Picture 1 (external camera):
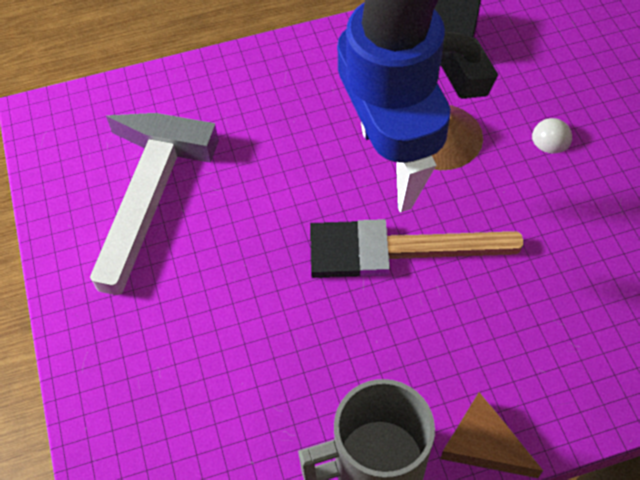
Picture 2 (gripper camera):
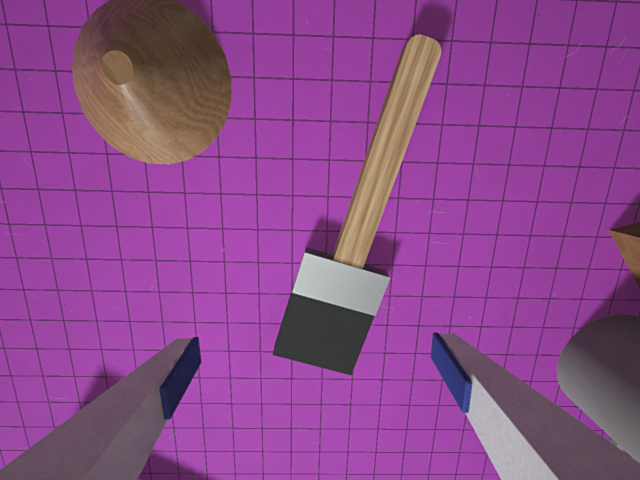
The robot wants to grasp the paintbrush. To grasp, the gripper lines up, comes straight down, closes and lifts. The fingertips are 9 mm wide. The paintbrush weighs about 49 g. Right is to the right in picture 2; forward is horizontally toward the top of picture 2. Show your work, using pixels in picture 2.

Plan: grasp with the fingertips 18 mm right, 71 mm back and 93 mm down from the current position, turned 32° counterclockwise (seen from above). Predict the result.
Open fingertips: [297, 385] and [392, 333]
Their height above the table: 7 mm
Way in: clear.
The fingers overlap it by 5 mm from their tips.
They meet a corner or a slope.
That's too steep for friction to hold.
Answer: It slips out as the fingers close.
